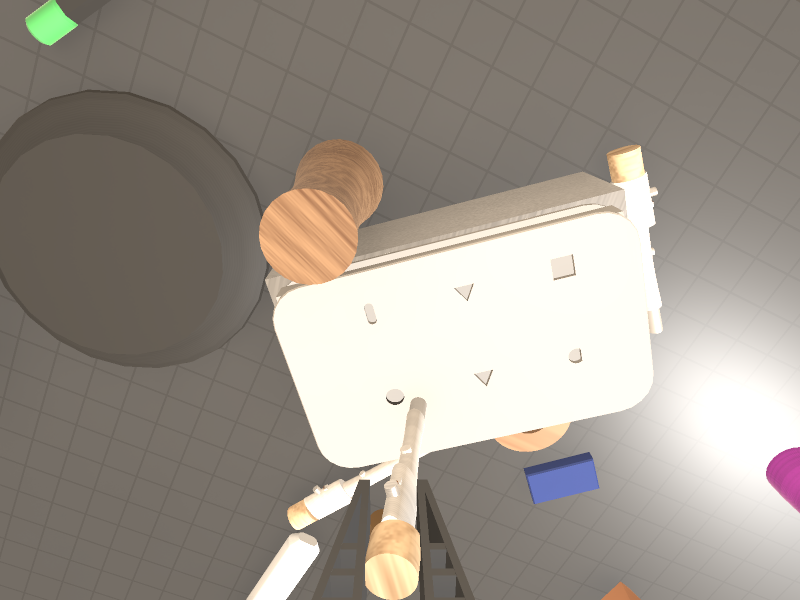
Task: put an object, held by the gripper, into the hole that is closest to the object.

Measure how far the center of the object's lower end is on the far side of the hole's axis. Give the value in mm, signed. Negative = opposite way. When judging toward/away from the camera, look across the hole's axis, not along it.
2.8
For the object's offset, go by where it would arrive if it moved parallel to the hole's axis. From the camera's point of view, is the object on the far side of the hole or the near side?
The far side
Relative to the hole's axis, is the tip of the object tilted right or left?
Right
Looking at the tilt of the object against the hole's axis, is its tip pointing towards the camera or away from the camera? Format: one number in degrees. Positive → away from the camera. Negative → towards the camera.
5
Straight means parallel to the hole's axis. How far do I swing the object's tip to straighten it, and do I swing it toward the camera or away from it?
5°, toward the camera
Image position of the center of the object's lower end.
(418,404)
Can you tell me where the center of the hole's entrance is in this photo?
(395,396)
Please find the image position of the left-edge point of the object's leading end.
(410,404)
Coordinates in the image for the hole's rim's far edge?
(395,404)
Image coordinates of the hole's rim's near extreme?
(394,388)
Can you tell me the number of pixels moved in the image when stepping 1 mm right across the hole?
3.1
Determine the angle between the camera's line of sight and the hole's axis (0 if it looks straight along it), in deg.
31
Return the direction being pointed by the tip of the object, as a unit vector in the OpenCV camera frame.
[0.12, -0.29, 0.95]
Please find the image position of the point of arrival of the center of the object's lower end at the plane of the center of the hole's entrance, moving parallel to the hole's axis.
(418,403)
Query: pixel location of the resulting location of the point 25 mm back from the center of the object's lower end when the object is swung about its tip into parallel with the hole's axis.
(422,450)
